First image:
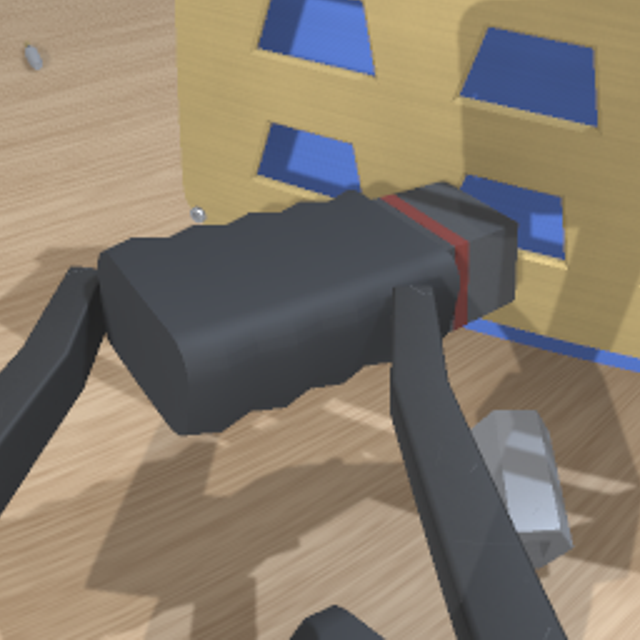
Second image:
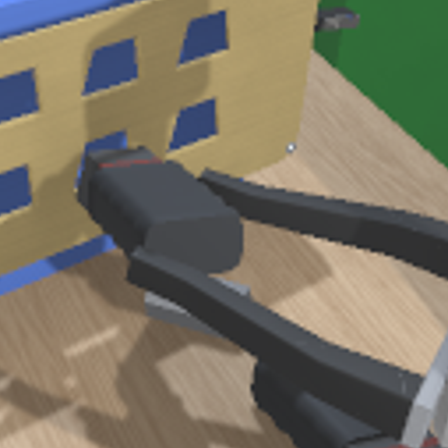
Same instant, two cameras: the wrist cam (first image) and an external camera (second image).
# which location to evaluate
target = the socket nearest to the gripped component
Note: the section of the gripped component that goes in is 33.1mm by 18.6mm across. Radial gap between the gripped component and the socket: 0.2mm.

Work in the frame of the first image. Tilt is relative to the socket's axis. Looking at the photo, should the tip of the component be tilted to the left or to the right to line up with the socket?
To the left.
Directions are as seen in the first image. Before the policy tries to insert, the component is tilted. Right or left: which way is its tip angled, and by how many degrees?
Right, 29 degrees
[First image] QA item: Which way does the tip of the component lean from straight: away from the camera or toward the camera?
The tip leans 3° away from the camera.
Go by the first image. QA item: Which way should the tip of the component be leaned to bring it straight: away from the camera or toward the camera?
The tip should be leaned 3° toward the camera.
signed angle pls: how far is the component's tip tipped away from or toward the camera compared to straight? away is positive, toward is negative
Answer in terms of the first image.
+3°
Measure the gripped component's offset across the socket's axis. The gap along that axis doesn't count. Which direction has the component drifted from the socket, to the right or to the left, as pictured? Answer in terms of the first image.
It has drifted to the left.
